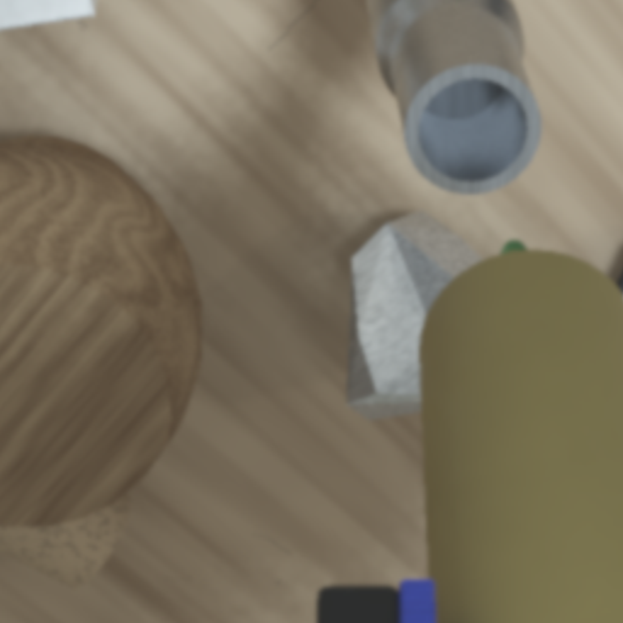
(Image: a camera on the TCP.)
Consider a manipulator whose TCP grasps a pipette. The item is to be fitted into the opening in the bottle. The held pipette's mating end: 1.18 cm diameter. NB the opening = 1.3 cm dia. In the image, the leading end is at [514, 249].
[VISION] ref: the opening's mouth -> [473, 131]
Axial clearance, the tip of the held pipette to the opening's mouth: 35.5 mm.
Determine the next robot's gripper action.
Swing the pipette's rear end 3.4° right, pivoting on its leading end. Shift the pipette 0.8 mm left and 1.9 mm away from the camera. Then push it straight in.
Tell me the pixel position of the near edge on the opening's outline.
[459, 80]
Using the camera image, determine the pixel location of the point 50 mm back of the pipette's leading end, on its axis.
[554, 535]
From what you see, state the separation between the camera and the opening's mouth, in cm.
21.5 cm
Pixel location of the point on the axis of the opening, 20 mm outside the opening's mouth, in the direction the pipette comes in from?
[492, 203]
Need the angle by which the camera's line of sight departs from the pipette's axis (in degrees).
26.6°
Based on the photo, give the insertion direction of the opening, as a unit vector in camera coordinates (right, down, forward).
[-0.09, -0.57, 0.82]
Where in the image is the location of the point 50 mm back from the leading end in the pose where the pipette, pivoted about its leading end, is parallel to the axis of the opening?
[594, 535]
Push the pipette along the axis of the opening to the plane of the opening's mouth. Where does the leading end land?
[475, 114]
